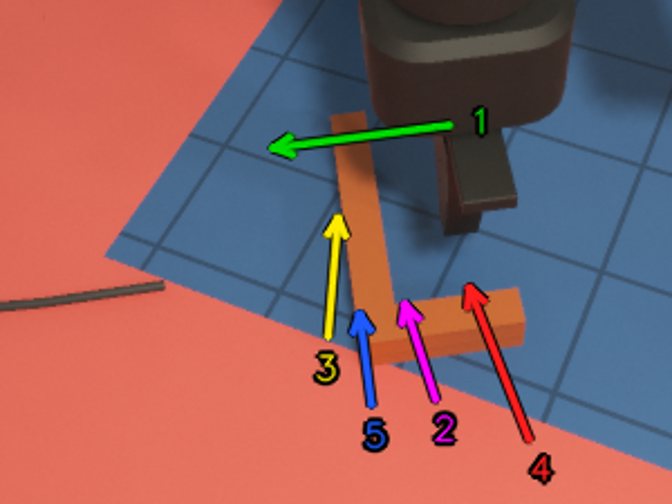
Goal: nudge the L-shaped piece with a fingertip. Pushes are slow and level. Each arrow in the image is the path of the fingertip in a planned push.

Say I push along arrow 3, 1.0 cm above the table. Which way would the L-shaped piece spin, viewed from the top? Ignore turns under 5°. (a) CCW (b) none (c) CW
b
